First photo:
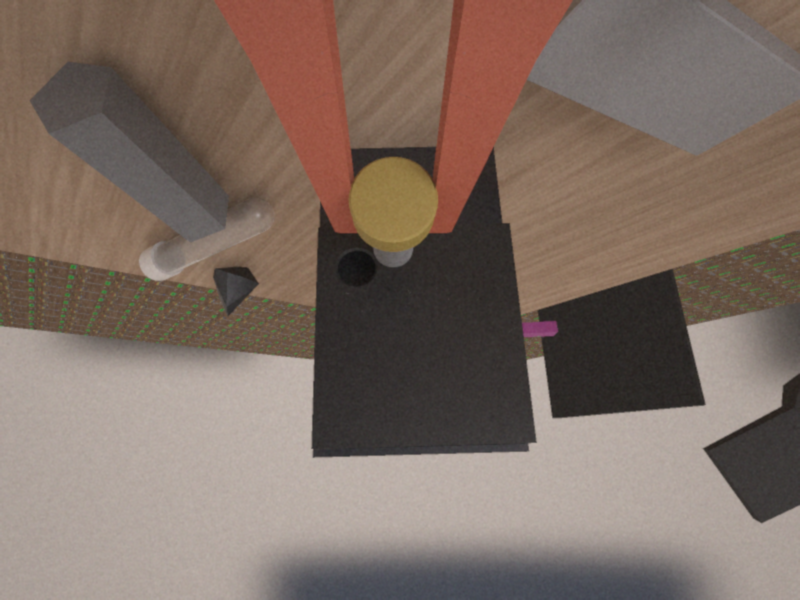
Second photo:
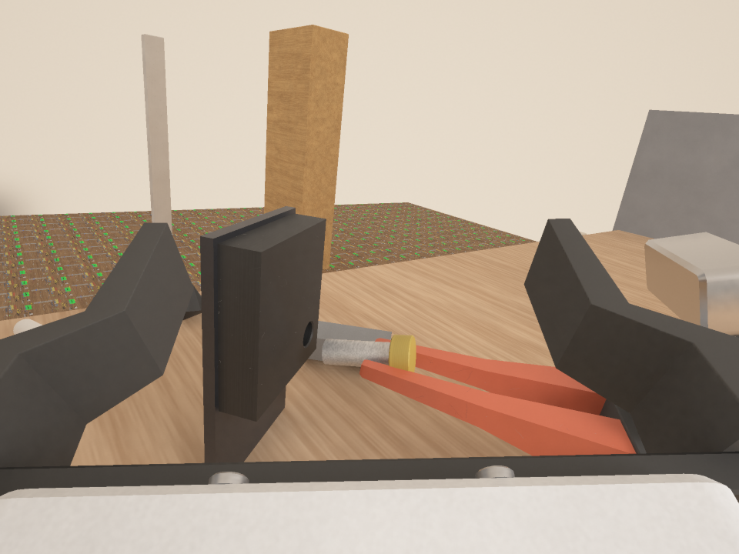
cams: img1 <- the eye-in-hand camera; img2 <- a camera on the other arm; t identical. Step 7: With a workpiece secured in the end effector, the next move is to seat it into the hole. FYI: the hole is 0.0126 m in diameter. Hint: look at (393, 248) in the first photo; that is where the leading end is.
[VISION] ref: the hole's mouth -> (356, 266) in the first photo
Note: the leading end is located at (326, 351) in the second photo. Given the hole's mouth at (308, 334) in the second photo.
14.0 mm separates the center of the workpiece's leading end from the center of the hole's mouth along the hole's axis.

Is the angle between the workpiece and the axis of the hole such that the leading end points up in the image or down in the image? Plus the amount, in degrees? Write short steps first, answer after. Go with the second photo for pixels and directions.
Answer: Leading end at (326, 351)
30 mm back along its center line: (388, 355)
If it were straight, that would be at (387, 365)
The difference has a component of 10.4 px up in the image
At about 2.22 px/mm, that's 10.4 / 2.22 = 4.7 mm
Its tail end leans asin(4.7 / 30) = 9° that way, so its leading end points down in the image
Answer: 9 degrees down
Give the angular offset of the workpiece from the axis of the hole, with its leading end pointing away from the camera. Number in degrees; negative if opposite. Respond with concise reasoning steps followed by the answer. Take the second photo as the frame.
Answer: If it were straight, the workpiece would be seen about 75° from end-on
It's seen about 70° from end-on
Its tail end leans 75 - 70 = 5° closer to the camera, so its leading end points farther from the camera
Answer: 5
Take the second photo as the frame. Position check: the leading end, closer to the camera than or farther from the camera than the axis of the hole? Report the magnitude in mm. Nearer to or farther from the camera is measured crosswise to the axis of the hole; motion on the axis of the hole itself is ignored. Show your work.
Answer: The second photo: leading end at (326, 351), hole at (308, 334)
The first photo: leading end at (393, 248), hole at (356, 266)
Let g be the gap along the axis, d the offset away from the second photo's camera, and s the offset downward in the second photo
s ≈ 6.1 mm
In the second photo it looks 10.1 mm out along the axis: 0.95 g + 0.31 d = 10.1
In the first photo it looks 12.0 mm across the axis (right is positive): -0.76 d + 0.65 s = 12.0
Solving: g = 14.1 mm, d = -10.6 mm
Answer: 10.6 mm closer
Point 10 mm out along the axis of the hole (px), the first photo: (354, 254)
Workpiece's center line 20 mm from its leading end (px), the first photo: (393, 228)
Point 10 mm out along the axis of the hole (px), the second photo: (327, 338)
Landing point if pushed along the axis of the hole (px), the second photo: (298, 344)
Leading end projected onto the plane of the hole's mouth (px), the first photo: (393, 266)
